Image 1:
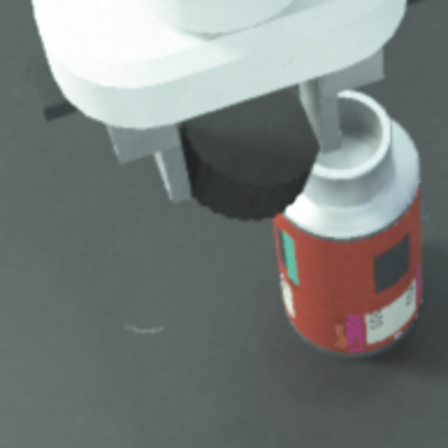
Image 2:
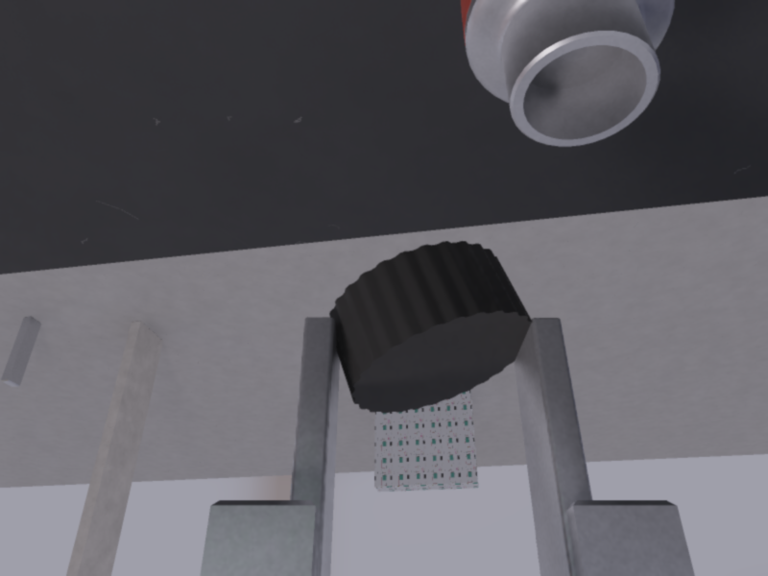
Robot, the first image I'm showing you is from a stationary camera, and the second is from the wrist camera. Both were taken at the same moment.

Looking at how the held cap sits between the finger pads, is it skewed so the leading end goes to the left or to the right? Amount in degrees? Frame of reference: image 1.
left, 19°
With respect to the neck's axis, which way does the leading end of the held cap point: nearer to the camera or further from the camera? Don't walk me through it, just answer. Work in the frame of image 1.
nearer
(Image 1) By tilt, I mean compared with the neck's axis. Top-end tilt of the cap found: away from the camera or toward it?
The top end is tilted 6° away from the camera.
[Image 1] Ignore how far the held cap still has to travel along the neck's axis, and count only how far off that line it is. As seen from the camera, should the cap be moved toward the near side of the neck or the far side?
far
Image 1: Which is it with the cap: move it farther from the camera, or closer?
Move it farther from the camera, 28.3 mm.
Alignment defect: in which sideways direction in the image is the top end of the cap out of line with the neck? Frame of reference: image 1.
Right
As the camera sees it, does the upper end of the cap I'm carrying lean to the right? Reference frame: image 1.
Yes
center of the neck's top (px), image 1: (340, 133)
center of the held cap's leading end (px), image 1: (239, 165)
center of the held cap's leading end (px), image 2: (415, 300)
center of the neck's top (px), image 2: (583, 96)
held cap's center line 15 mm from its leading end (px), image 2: (443, 363)
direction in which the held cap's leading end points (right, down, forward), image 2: [-0.32, -0.79, 0.52]
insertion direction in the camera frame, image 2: [0.00, -0.85, 0.53]
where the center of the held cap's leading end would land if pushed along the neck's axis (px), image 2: (411, 165)
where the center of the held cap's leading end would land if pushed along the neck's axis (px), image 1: (250, 230)
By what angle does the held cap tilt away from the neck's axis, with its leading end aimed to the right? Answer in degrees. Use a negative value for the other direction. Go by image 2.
-19
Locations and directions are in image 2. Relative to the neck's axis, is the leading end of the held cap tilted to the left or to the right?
left
